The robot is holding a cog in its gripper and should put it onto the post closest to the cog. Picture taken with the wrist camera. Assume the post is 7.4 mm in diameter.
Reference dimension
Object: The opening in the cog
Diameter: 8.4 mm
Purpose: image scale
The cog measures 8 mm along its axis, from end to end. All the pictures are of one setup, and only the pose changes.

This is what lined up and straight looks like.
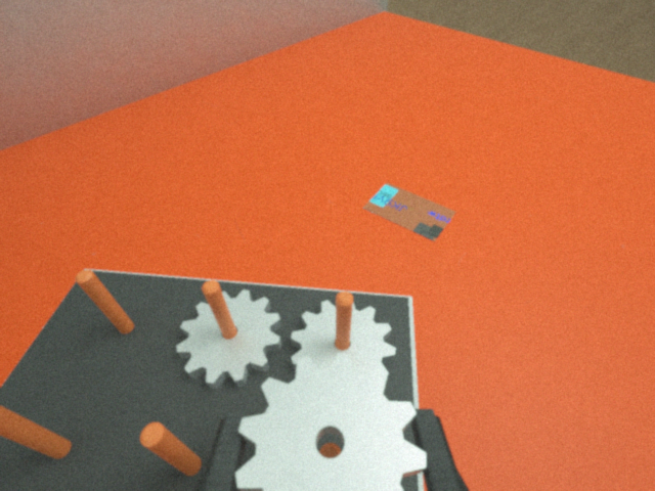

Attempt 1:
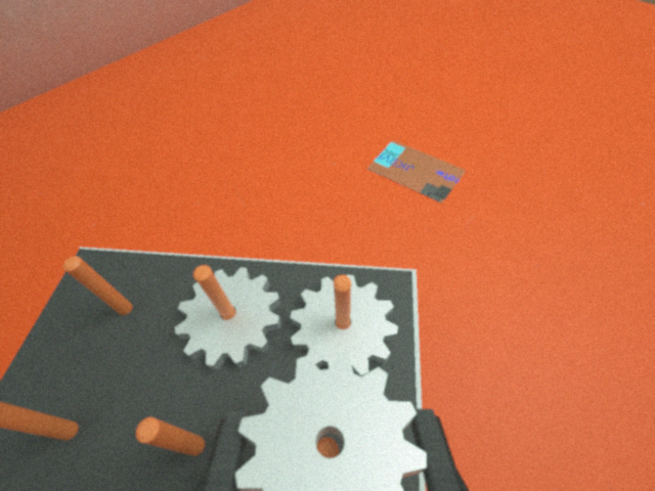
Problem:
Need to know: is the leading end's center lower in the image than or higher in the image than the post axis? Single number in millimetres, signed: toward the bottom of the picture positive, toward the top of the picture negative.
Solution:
0.0
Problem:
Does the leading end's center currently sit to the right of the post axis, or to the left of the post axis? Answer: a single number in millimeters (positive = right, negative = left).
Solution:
1.3
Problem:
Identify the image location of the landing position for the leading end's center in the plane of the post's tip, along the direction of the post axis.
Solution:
(330, 450)
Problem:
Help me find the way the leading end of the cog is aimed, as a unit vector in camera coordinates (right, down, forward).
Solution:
[0.01, 0.68, 0.73]

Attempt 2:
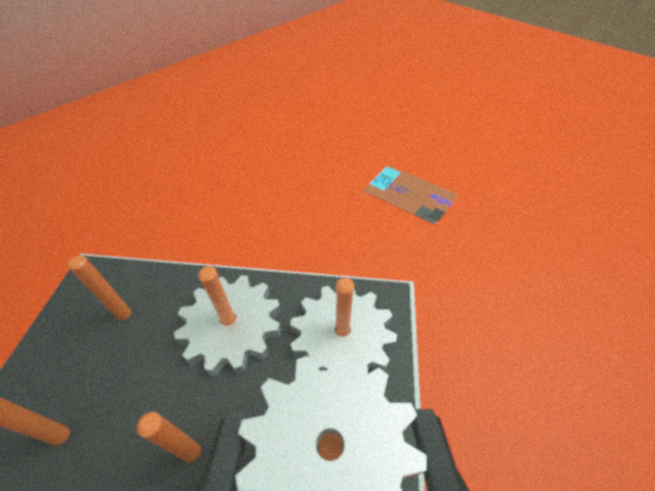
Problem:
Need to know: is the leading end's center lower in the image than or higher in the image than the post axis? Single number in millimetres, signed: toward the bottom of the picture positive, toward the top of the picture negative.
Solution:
1.7
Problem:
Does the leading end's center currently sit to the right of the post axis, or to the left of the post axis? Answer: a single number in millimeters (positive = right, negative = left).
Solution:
-0.1
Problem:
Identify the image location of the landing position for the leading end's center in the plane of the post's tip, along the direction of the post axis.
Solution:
(330, 451)
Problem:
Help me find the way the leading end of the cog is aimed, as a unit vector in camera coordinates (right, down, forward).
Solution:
[0.01, 0.65, 0.76]

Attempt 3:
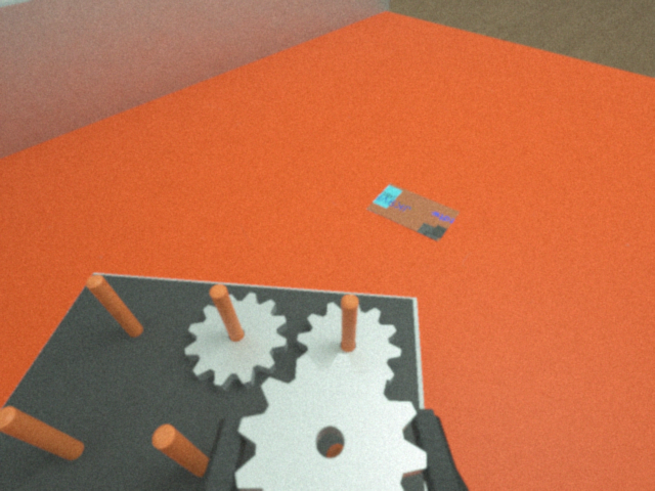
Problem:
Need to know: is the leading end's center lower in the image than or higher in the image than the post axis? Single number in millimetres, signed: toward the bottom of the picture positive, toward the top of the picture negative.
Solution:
0.3
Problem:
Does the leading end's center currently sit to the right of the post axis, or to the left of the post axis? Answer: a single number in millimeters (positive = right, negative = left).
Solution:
-2.3
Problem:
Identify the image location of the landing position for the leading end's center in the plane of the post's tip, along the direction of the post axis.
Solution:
(330, 456)
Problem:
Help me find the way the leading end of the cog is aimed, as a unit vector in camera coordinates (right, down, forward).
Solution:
[0.01, 0.68, 0.73]

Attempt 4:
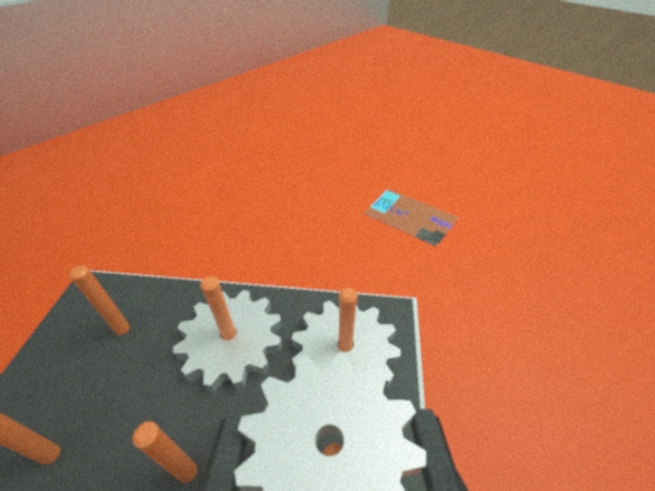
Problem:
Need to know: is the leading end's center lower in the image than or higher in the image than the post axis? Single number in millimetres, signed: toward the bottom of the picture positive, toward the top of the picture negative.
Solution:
-2.0
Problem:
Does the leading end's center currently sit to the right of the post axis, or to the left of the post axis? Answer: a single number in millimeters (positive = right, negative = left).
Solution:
-1.5
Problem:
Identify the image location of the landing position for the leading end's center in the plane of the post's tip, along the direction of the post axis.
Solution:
(329, 448)
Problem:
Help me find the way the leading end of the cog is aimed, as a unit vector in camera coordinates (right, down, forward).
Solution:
[0.00, 0.71, 0.71]

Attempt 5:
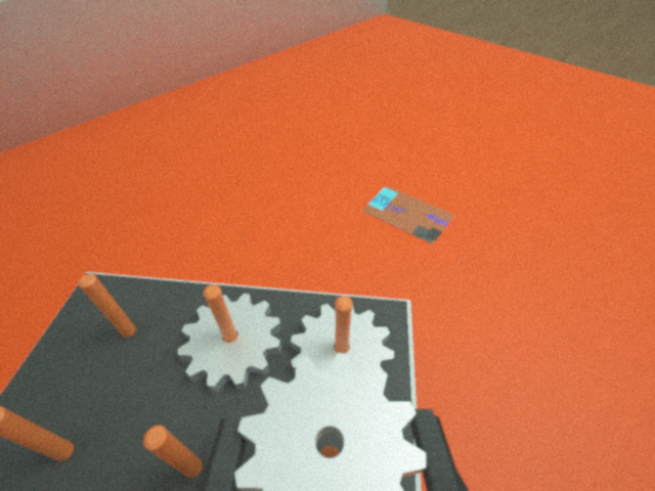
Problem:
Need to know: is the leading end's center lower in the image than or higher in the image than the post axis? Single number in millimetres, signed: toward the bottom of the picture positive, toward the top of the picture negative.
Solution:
-0.1
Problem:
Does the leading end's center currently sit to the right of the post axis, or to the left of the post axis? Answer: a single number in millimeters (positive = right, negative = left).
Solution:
0.0
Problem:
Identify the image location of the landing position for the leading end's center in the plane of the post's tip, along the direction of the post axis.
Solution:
(329, 457)
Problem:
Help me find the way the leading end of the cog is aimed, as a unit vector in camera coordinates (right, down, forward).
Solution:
[0.00, 0.68, 0.73]

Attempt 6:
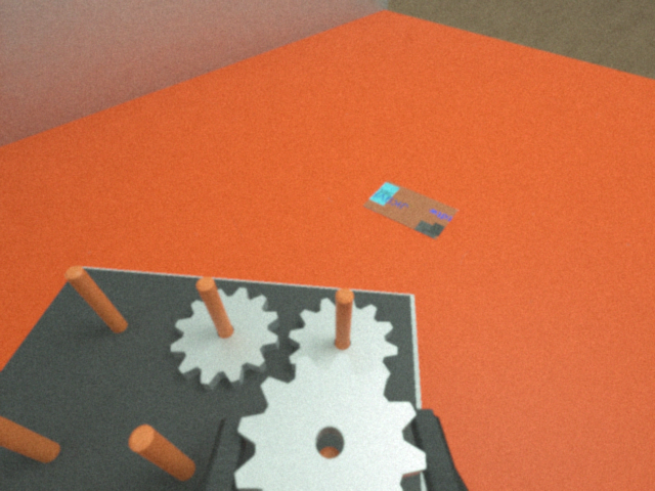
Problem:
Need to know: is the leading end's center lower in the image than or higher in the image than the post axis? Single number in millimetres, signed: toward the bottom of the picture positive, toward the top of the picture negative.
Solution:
-2.6
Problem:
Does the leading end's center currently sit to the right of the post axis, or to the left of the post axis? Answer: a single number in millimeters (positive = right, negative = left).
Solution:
0.0
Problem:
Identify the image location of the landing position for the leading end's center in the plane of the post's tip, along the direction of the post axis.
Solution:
(329, 449)
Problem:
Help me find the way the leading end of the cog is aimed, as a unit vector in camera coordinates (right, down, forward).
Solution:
[-0.01, 0.68, 0.74]

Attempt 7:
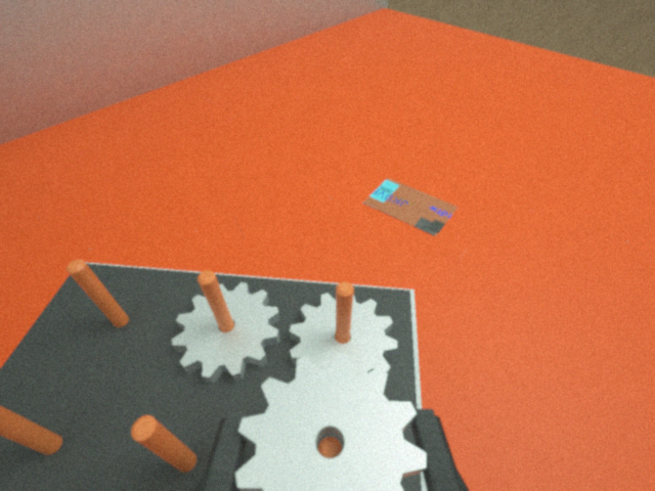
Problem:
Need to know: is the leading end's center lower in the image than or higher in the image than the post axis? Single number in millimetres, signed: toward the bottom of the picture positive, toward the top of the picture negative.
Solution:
0.0
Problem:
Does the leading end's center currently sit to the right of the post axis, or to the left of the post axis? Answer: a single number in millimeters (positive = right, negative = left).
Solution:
0.0
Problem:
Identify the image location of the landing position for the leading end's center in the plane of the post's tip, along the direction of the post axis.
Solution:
(330, 448)
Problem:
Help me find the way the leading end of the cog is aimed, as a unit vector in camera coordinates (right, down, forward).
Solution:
[0.01, 0.68, 0.73]
